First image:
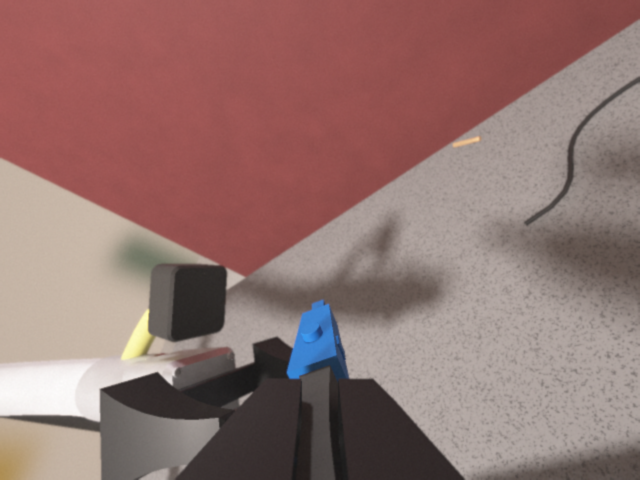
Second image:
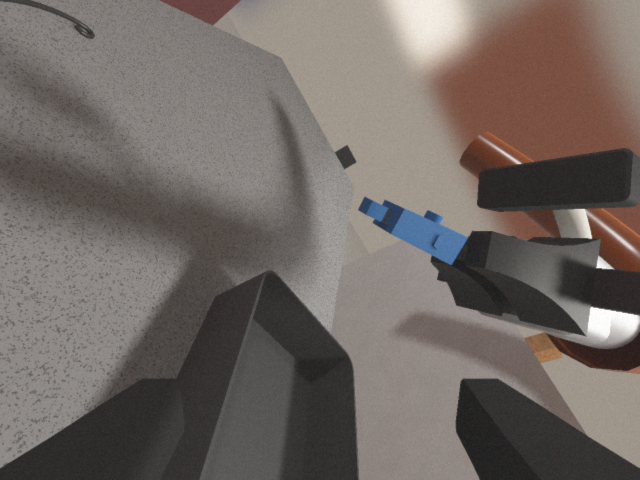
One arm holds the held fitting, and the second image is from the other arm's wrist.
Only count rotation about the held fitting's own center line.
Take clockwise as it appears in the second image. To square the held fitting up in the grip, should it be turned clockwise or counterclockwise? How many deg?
Counterclockwise, 22°
